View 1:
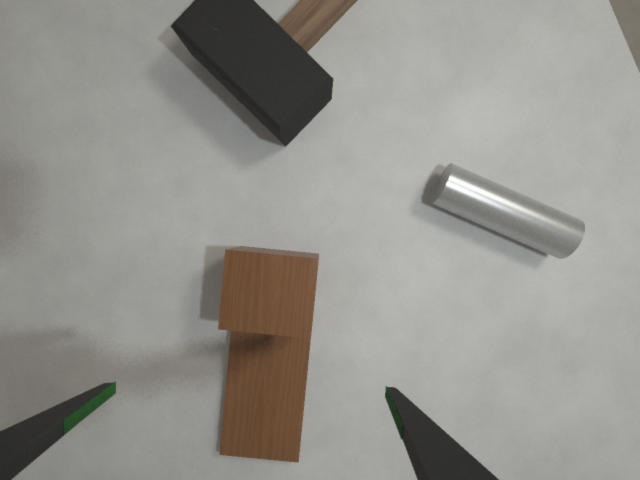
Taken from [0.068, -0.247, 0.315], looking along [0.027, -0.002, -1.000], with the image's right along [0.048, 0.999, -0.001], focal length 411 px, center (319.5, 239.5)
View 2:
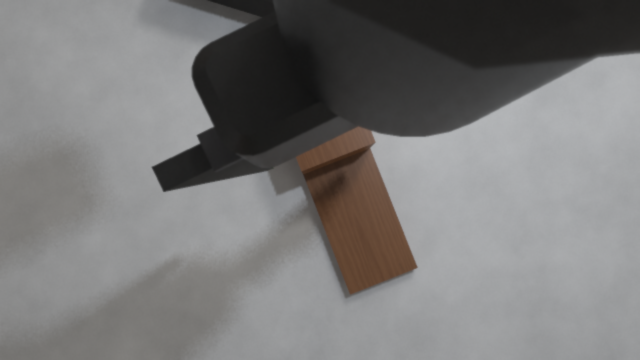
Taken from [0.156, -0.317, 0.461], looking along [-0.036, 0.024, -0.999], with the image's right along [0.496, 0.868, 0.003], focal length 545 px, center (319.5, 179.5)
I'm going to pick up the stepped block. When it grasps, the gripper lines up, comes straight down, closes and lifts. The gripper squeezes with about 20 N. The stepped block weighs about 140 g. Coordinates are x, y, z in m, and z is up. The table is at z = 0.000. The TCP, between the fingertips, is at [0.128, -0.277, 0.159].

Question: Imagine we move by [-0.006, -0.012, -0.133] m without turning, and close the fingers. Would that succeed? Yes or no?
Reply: Yes

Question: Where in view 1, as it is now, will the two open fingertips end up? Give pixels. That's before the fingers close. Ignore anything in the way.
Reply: [192, 306] and [338, 308]

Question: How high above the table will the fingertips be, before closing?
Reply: 0.026 m

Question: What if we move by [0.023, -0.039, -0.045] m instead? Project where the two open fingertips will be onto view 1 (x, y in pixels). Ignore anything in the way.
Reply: [85, 401] and [293, 404]
